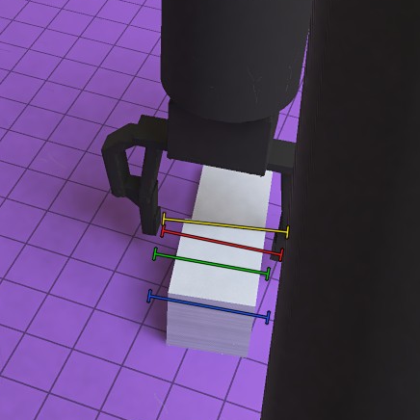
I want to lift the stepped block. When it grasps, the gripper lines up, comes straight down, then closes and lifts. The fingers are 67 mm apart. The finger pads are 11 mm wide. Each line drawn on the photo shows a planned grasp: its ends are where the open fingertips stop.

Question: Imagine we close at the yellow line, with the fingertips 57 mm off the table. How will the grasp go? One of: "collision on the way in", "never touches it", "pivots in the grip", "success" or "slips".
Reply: never touches it
